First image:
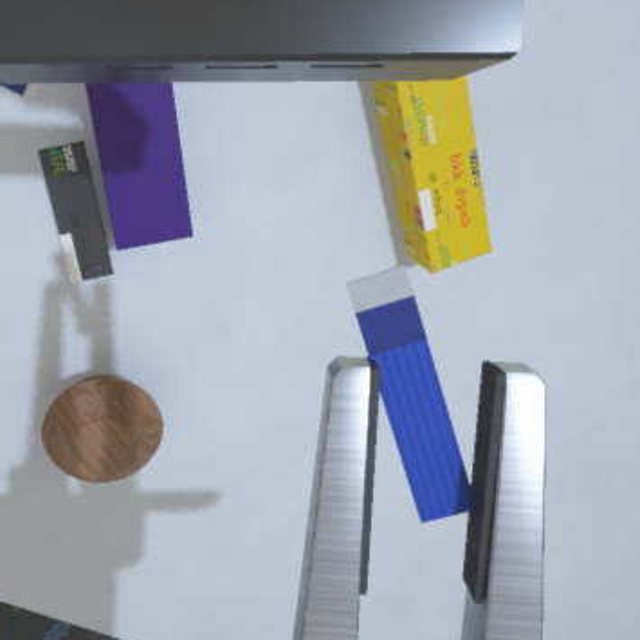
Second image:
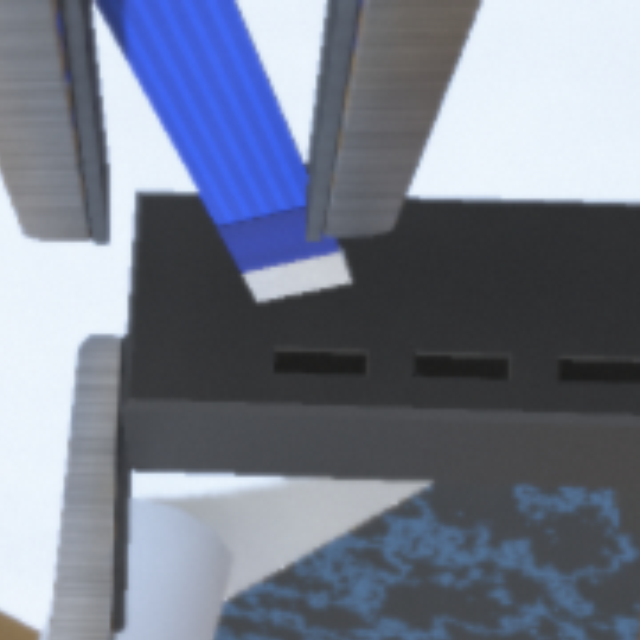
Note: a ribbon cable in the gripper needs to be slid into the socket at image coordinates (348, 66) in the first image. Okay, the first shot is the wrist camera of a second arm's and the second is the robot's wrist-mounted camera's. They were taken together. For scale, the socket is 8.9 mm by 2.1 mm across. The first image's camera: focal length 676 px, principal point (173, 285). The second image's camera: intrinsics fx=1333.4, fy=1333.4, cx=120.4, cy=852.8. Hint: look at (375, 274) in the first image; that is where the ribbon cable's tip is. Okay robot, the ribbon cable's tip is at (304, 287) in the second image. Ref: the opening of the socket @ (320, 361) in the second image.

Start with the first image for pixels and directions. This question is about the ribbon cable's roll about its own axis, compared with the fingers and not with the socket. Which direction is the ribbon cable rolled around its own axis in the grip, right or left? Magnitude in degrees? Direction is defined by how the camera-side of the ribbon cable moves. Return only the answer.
Right, 0.5 degrees
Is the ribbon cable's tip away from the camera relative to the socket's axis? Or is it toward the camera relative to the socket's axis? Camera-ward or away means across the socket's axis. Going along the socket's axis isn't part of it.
Toward
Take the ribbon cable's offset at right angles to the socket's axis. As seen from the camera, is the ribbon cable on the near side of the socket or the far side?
near
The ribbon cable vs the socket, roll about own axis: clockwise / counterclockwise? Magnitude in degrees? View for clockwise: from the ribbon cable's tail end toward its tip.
Counterclockwise, 2.6 degrees
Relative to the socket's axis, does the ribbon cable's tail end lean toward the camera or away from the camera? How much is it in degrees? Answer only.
Away, 5.7 degrees
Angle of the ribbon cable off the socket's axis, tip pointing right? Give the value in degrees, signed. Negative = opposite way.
-18.9
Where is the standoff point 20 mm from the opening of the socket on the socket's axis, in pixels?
(340, 220)
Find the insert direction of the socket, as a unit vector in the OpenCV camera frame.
[0.00, -0.98, -0.18]
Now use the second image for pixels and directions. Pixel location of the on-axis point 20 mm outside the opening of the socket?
(342, 244)
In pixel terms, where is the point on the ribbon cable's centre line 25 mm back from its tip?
(196, 65)
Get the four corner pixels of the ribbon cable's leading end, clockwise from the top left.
(257, 293), (351, 273), (351, 282), (257, 301)
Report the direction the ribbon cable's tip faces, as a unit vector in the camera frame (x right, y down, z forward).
[0.39, 0.16, 0.91]
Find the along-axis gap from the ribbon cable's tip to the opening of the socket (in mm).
26.0 mm
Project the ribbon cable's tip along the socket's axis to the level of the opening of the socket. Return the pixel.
(283, 431)
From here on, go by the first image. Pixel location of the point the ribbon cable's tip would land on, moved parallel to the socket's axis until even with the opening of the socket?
(387, 57)
